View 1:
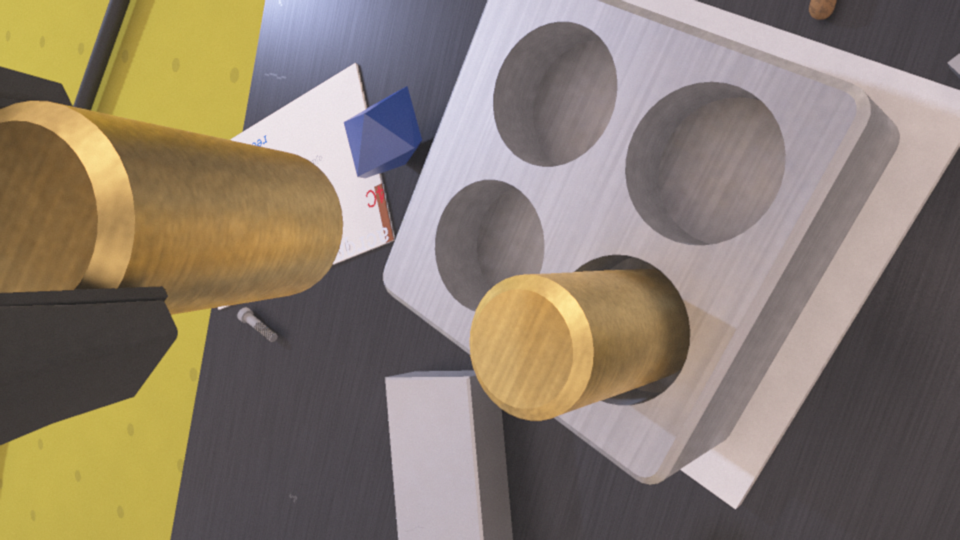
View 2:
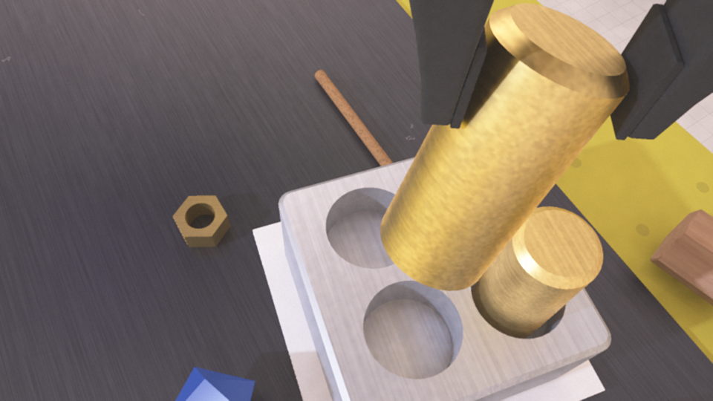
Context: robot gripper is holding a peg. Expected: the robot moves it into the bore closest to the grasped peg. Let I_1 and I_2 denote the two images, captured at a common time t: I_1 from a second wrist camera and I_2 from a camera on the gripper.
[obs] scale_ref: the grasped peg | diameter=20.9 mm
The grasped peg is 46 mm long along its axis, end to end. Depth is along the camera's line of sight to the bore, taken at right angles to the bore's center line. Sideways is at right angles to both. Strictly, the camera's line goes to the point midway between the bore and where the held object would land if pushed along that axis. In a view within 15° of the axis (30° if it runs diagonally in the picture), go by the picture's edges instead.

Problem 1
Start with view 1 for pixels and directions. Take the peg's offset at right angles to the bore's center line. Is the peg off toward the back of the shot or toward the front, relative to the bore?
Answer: Toward the back

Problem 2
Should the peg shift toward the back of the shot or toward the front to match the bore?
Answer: Toward the front

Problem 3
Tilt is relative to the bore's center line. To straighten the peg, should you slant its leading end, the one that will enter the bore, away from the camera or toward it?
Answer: toward

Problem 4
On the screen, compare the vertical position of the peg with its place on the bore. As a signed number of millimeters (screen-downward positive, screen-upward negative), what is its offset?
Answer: -3.0 mm

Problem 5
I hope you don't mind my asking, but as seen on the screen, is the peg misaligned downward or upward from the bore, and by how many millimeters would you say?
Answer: Upward, 3.0 mm
